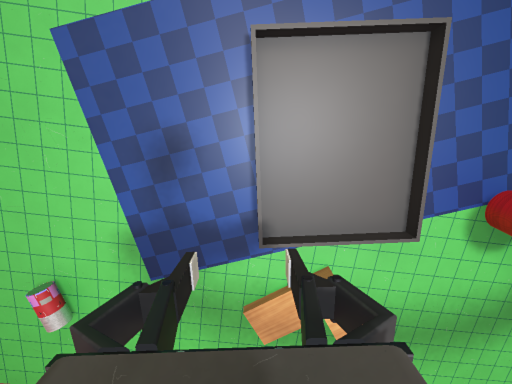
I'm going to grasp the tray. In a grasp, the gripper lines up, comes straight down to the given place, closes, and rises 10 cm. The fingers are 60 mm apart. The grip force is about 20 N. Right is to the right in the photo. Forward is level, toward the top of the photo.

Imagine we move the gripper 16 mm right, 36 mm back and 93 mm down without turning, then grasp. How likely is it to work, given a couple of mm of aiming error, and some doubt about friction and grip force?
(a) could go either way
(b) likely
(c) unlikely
c

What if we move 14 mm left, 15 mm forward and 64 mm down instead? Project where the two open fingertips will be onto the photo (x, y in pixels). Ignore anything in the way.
(197, 212) and (261, 210)

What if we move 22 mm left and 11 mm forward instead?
(163, 249) and (252, 246)

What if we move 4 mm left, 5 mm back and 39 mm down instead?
(204, 244) and (274, 242)

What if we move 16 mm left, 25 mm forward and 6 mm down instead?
(174, 226) and (262, 224)

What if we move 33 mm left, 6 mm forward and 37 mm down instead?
(168, 233) and (240, 231)

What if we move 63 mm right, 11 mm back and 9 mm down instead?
(287, 270) and (368, 268)

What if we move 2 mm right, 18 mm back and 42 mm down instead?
(212, 256) and (281, 254)

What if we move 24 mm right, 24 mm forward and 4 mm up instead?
(231, 234) and (324, 231)
